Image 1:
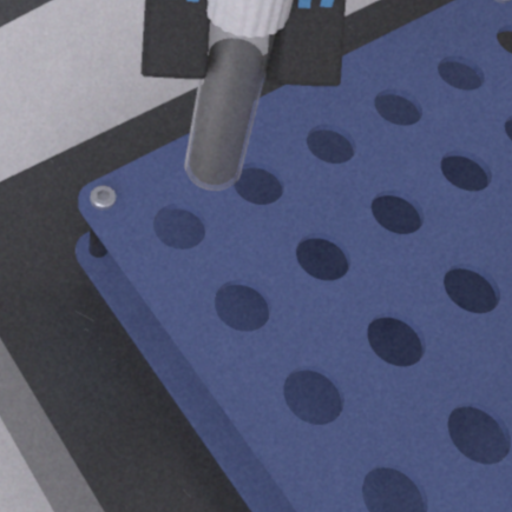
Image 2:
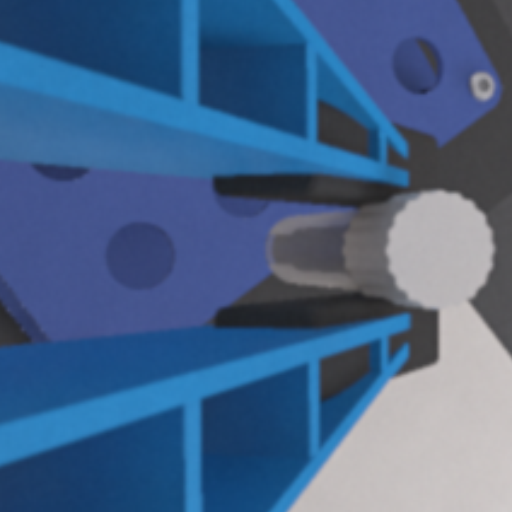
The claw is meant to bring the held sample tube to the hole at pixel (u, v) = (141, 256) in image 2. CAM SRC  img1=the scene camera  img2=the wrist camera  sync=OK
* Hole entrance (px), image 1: (179, 225)
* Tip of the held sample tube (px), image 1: (212, 171)
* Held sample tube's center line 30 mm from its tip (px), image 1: (237, 49)
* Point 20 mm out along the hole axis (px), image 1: (191, 176)
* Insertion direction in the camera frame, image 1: [-0.04, 0.63, 0.78]
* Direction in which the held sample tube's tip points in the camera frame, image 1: [-0.04, 0.70, 0.71]
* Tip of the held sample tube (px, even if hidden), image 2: (296, 249)
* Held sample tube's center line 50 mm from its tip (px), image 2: (435, 249)
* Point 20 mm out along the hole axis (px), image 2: (174, 256)
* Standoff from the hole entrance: 40 mm
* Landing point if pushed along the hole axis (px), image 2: (210, 250)
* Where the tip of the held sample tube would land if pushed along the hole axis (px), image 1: (185, 275)

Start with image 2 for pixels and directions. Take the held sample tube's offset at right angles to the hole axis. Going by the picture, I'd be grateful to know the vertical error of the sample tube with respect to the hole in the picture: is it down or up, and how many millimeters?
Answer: Up, 1 mm

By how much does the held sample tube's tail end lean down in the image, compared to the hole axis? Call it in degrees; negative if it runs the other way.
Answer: 0

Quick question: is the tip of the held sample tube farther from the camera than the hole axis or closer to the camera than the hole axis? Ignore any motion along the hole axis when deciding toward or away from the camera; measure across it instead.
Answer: Farther

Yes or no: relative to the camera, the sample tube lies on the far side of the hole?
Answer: Yes
